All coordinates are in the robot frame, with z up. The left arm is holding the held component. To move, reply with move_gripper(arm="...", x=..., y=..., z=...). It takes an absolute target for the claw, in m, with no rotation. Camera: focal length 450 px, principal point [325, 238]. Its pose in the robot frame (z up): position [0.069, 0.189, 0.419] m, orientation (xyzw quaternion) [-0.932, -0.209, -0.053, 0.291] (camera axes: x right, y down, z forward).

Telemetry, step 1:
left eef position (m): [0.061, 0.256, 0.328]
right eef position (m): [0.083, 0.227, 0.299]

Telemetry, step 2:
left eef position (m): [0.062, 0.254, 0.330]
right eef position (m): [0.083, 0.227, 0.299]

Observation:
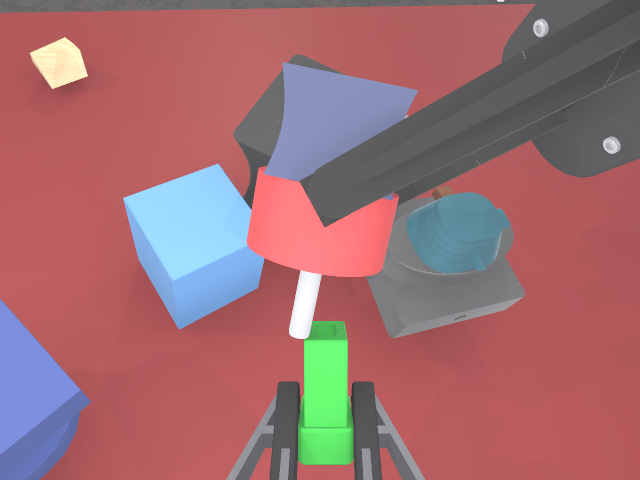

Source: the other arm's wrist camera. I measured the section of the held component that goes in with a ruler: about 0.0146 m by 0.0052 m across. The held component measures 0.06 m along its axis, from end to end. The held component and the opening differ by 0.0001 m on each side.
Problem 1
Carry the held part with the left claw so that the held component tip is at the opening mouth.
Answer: move_gripper(arm="left", x=0.068, y=0.257, z=0.328)
